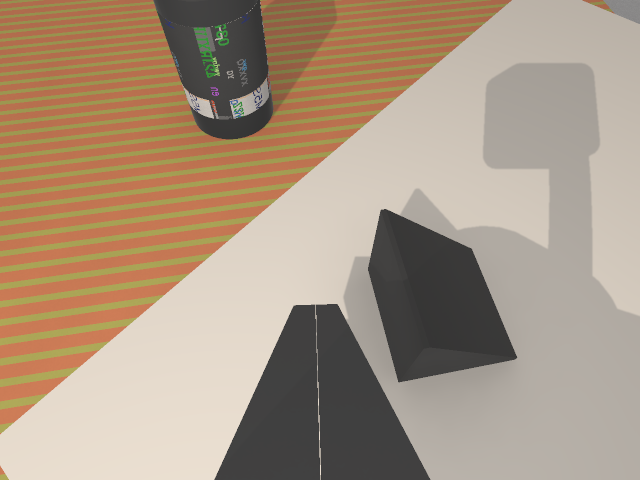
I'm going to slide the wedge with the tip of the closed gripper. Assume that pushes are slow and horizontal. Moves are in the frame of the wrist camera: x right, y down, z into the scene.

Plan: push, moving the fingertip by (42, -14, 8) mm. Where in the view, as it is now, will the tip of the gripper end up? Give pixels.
(435, 276)

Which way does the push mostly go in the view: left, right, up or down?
right

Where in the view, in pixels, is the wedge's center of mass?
(429, 300)

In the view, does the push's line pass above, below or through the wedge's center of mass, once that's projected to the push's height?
Through it

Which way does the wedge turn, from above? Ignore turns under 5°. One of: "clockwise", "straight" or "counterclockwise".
straight

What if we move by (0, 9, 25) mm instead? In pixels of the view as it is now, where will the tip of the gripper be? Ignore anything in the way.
(316, 332)

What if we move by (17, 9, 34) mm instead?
(357, 326)

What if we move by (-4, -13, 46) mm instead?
(306, 272)
